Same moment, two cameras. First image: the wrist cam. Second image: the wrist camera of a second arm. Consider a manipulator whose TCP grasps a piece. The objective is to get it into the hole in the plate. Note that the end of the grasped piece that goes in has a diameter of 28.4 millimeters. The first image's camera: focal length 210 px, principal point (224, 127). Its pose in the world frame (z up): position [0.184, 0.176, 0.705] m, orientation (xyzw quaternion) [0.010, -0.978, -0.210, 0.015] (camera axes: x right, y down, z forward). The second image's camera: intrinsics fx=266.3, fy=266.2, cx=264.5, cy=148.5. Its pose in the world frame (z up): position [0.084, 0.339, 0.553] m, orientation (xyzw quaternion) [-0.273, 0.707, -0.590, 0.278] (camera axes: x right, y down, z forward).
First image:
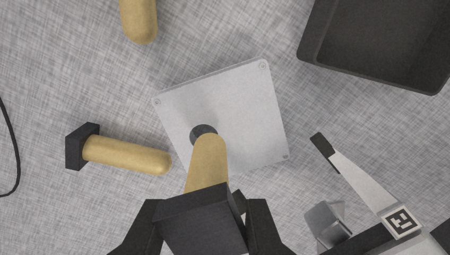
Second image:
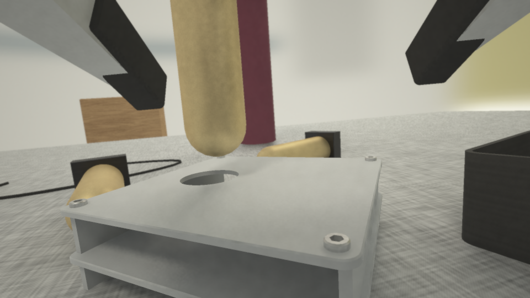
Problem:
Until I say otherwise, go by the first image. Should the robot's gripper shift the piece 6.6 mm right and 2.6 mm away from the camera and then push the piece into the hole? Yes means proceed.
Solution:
No. That move goes the wrong way. Shift the piece 6.6 mm left and 2.6 mm away from the camera. Then push it straight in.
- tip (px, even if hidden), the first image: (210, 141)
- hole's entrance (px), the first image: (204, 137)
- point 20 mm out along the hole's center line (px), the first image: (202, 148)
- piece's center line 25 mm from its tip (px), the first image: (209, 155)
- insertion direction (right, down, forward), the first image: [-0.03, -0.41, 0.91]
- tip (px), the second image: (218, 155)
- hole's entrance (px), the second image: (209, 176)
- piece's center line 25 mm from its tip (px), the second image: (213, 102)
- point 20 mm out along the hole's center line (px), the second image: (205, 136)
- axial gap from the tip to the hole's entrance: 10.9 mm
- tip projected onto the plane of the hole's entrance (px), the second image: (220, 177)
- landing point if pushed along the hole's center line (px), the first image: (211, 136)

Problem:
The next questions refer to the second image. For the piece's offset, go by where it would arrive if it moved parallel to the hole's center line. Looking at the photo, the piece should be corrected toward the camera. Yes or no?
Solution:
No

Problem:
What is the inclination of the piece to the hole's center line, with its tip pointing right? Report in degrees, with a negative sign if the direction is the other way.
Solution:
-0.3
